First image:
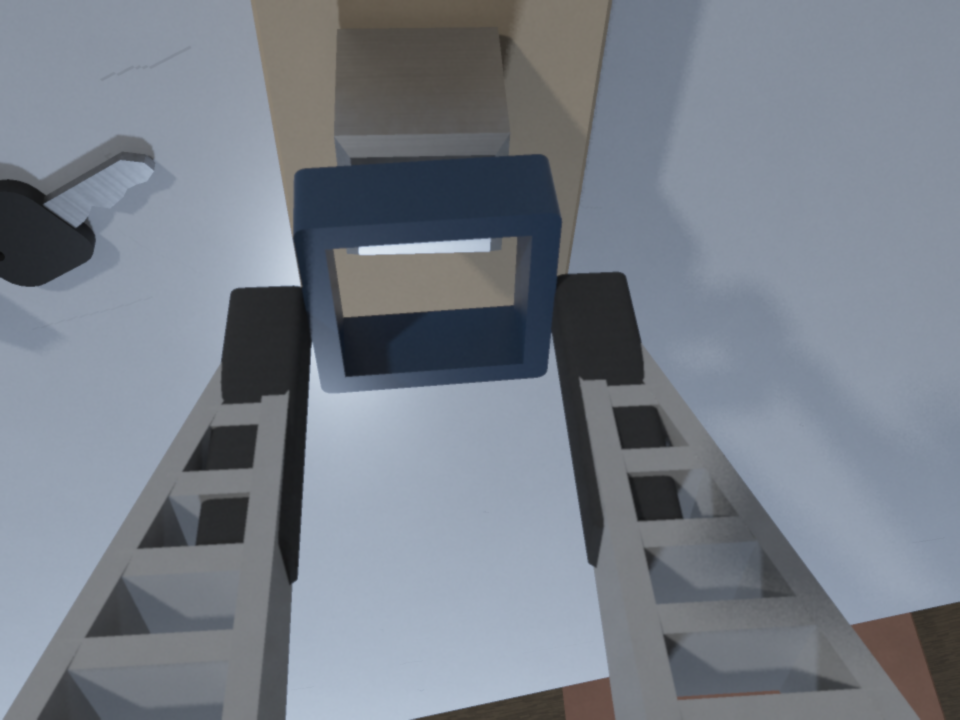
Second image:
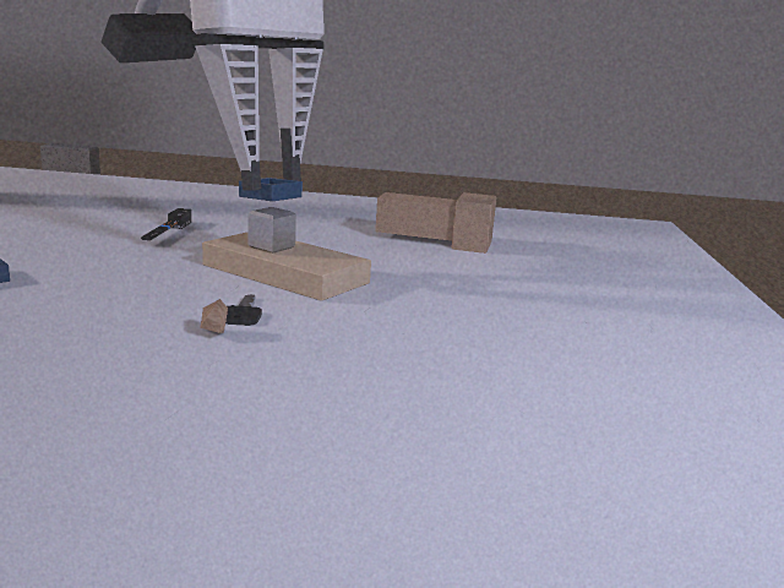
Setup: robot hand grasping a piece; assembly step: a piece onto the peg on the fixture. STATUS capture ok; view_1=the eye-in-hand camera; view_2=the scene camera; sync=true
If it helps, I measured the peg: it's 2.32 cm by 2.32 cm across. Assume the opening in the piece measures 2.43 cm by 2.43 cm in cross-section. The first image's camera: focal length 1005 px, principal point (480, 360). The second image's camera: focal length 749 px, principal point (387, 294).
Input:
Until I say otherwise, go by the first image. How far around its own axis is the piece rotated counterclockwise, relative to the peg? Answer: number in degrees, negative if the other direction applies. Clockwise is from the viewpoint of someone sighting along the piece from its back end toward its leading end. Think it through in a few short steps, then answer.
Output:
Across its leading end, its midline runs from (308, 258) to (542, 242)
Matched to the peg, that would run from (308, 257) to (542, 244)
So it's rolled about 1° counterclockwise
Answer: 1

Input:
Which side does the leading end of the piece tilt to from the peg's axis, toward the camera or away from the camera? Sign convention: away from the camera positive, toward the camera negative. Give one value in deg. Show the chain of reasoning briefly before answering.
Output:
If it were straight, the piece would be seen about 48° from end-on
It's seen about 45° from end-on
Its back end leans 48 - 45 = 3° toward the camera, so its leading end points away from the camera
Answer: 3

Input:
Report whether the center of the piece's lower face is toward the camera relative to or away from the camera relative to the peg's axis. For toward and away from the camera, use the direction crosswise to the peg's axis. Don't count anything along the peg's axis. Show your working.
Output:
The first image: leading end at (426, 250), peg at (424, 207)
The second image: leading end at (270, 197), peg at (272, 210)
Let g be the gap along the axis, d the offset away from the first image's camera, and s the offset to the right in the first image
s ≈ 0.0 mm
In the first image it looks 5.7 mm out along the axis: 0.72 g + 0.69 d = 5.7
In the second image it looks 9.4 mm out along the axis: 0.98 g - 0.15 d + 0.16 s = 9.4
Solving: g = 9.4 mm, d = -1.5 mm
Answer: toward

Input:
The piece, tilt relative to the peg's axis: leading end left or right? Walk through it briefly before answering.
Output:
Leading end at (426, 250)
10 mm back along its center line: (431, 306)
If it were straight, that would be at (428, 309)
The difference has a component of 3.1 px right
At about 7.86 px/mm, that's 3.1 / 7.86 = 0.4 mm
Its back end leans asin(0.4 / 10) = 2° that way, so its leading end points left
Answer: left
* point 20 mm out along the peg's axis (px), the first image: (429, 320)
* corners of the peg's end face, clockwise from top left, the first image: (350, 157), (495, 154), (489, 251), (359, 254)
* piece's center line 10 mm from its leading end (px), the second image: (270, 182)
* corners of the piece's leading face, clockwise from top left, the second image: (237, 196), (269, 192), (303, 197), (272, 201)
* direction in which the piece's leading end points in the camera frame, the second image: [-0.04, 0.97, 0.26]
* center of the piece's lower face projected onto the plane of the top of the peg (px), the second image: (270, 210)
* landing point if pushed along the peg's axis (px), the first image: (424, 199)

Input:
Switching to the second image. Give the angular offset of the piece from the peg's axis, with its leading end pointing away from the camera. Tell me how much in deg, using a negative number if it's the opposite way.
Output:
-4
